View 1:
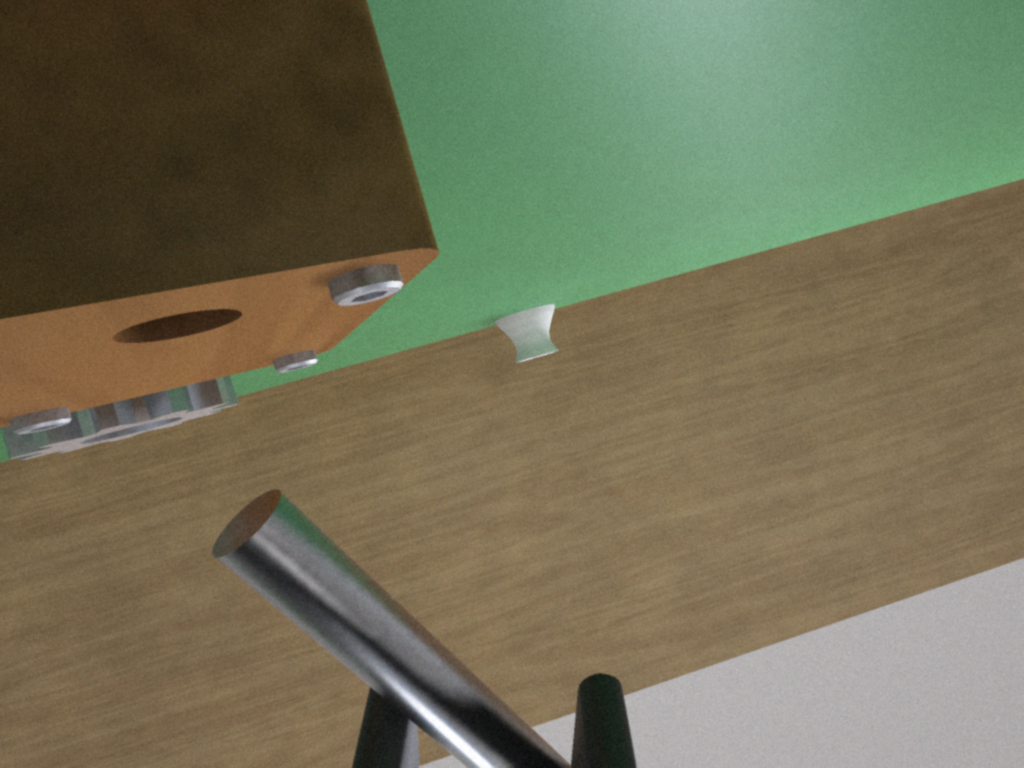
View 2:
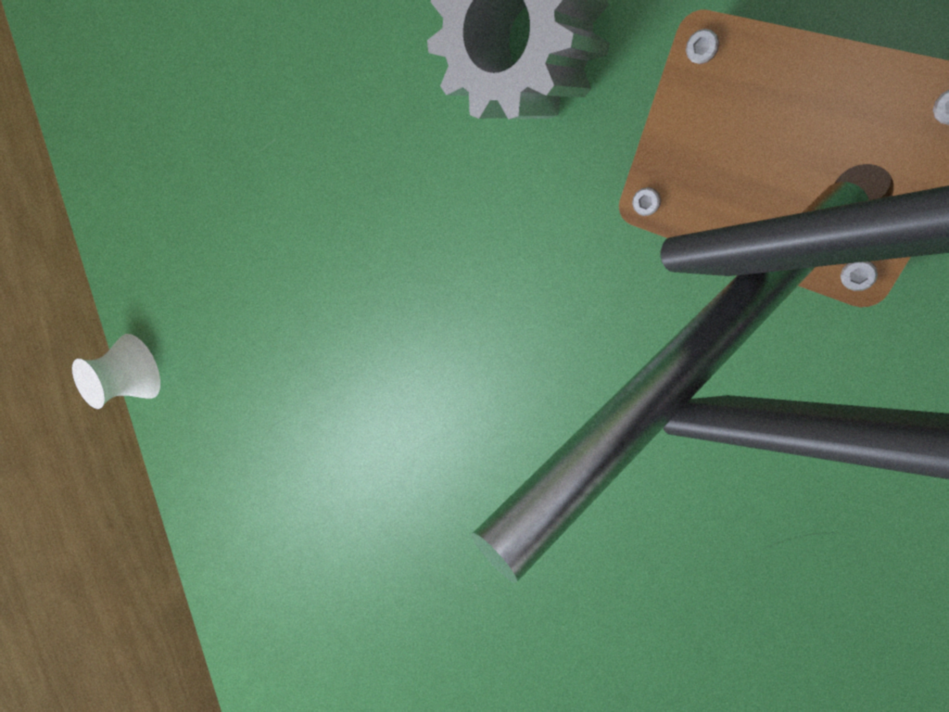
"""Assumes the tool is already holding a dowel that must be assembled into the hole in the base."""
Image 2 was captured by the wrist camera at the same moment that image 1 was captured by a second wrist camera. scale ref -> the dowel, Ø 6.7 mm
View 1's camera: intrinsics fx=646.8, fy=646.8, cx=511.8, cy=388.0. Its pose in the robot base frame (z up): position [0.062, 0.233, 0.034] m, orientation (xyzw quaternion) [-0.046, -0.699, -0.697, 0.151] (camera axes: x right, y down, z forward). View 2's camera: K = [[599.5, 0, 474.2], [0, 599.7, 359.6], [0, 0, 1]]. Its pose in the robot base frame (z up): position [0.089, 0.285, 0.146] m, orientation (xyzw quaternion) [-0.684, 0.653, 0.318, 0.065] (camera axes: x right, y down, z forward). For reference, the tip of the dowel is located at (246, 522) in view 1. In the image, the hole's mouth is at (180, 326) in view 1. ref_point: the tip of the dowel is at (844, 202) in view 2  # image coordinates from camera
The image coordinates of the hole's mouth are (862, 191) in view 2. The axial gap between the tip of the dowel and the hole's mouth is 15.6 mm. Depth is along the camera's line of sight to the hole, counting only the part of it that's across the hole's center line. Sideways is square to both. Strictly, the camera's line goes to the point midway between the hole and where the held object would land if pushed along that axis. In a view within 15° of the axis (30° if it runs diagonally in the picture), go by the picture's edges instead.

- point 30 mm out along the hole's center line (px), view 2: (859, 215)
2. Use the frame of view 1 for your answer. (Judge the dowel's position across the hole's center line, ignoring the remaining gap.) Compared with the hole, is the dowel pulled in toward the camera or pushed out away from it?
Pushed out
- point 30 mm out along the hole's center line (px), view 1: (293, 709)
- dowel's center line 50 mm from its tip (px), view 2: (638, 411)
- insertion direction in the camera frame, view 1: [-0.28, -0.96, -0.02]
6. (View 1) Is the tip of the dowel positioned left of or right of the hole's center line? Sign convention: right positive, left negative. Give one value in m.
0.0006
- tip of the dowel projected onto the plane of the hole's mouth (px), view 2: (847, 191)
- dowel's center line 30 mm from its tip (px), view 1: (469, 719)
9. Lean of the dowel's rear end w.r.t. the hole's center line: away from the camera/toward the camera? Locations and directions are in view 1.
away
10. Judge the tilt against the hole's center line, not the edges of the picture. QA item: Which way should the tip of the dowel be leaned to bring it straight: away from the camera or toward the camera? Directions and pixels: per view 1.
The tip should be leaned 15° away from the camera.
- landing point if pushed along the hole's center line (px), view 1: (190, 329)
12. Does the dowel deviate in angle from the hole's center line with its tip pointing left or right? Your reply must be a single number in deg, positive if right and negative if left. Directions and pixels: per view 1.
-28
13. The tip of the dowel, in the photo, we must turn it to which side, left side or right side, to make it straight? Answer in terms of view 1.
right
